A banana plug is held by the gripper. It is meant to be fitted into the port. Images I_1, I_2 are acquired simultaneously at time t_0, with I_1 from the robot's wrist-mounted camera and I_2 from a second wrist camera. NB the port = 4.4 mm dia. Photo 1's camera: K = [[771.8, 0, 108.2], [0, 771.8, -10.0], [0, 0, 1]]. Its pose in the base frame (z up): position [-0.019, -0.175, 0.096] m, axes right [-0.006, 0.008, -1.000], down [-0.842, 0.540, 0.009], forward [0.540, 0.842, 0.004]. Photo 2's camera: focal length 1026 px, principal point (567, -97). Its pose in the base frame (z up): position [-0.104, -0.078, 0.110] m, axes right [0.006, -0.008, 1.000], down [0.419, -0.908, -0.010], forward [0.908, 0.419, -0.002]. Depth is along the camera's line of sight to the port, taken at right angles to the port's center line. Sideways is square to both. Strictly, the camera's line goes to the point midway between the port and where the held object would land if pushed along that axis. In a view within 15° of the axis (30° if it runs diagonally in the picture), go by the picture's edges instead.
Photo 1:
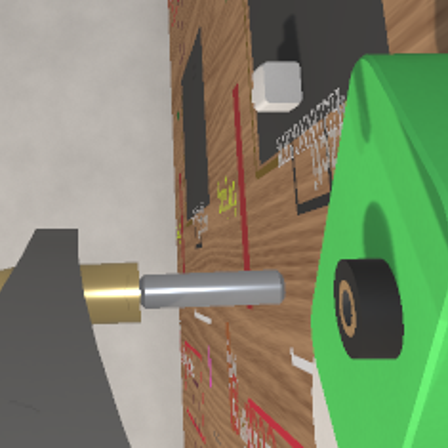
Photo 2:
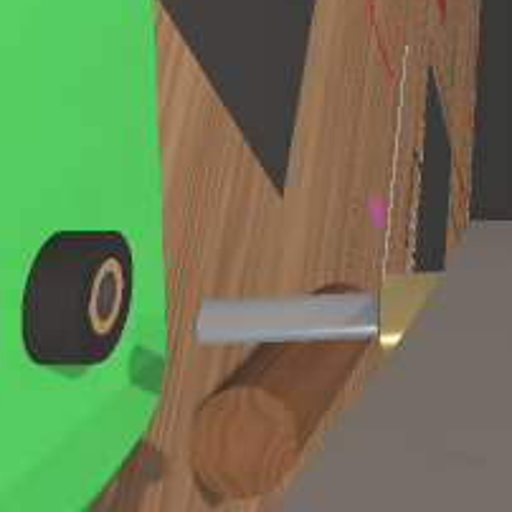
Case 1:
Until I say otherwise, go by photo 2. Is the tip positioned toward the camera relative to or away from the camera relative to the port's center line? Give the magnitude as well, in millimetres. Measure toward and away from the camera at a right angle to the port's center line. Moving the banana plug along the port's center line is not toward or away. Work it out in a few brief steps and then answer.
Photo 2: tip at (198, 322), port at (106, 296)
Photo 1: tip at (283, 286), port at (347, 308)
Let g be the gap along the axis, d the offset away from photo 2's camera, and s the offset downward in photo 2
s ≈ 2.4 mm
In photo 2 it looks 8.4 mm out along the axis: 0.92 g + 0.39 d = 8.4
In photo 1 it looks -2.6 mm across the axis (down is positive): -0.97 d - 0.23 s = -2.6
Solving: g = 8.2 mm, d = 2.1 mm
Answer: 2.1 mm away
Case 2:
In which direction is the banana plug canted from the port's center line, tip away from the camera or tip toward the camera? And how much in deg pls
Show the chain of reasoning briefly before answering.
If it were straight, the banana plug would be seen about 71° from end-on
It's seen about 70° from end-on
Its rear end leans 71 - 70 = 1° toward the camera, so its tip points away from the camera
Answer: 1° away
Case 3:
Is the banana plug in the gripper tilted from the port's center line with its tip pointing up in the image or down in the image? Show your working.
Tip at (198, 322)
20 mm back along its center line: (408, 312)
If it were straight, that would be at (408, 320)
The difference has a component of 7.8 px up in the image
At about 11.36 px/mm, that's 7.8 / 11.36 = 0.7 mm
Its rear end leans asin(0.7 / 20) = 2° that way, so its tip points down in the image
Answer: down
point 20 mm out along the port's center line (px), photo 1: (188, 309)
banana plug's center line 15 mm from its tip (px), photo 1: (163, 291)
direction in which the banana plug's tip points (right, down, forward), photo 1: [1.00, -0.05, -0.02]
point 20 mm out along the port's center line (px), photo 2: (319, 294)
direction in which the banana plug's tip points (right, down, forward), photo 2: [-1.00, 0.05, 0.01]
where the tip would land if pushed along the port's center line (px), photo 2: (111, 323)
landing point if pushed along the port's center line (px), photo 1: (348, 285)
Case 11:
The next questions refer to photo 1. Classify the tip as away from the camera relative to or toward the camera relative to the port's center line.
toward
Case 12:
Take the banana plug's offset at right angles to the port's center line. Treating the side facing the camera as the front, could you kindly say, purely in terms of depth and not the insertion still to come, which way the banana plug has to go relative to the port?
Toward the back
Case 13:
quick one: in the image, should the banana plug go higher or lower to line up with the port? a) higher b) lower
b
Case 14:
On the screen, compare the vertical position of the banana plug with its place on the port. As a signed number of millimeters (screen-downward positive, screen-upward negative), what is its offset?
-2.6 mm
